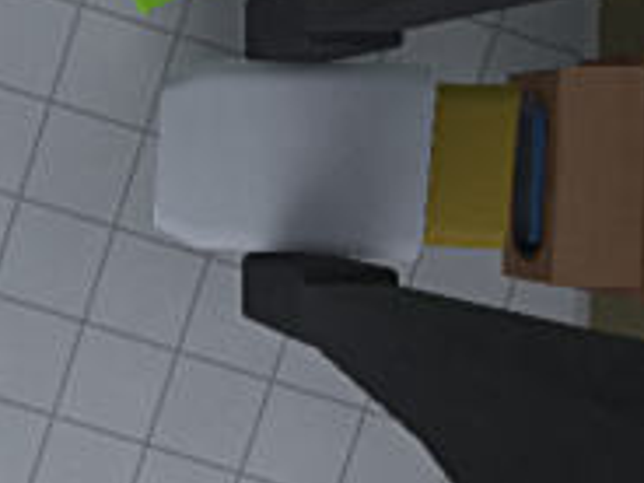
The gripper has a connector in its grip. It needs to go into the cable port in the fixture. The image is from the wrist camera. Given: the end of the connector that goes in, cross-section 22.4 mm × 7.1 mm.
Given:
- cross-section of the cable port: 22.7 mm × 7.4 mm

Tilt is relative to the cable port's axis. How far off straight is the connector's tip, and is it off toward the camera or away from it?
18°, toward the camera

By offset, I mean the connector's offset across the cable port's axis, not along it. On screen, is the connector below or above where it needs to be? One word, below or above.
above

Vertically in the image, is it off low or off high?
High

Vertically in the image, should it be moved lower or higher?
Lower

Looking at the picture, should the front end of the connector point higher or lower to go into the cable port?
higher

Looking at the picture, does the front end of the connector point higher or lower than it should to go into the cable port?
lower

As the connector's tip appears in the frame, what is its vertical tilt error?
Tip tilted down

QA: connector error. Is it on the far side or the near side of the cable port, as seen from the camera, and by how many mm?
Near side, 3.4 mm

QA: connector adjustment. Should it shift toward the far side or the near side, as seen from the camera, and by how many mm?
Far side, 3.4 mm

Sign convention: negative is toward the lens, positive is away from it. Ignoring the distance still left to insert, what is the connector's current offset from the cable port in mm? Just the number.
-3.4
